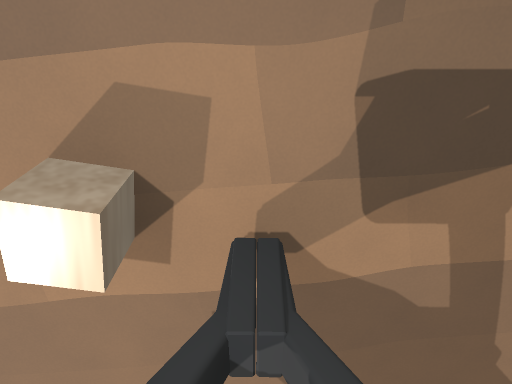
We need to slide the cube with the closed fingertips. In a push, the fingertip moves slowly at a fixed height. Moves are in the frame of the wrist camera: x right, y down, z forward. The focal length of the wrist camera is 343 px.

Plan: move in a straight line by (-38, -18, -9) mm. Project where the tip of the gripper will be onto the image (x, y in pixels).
(116, 199)

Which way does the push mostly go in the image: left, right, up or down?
left

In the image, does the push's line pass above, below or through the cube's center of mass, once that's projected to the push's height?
Above it

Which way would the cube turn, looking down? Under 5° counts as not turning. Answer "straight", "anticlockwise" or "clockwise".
anticlockwise
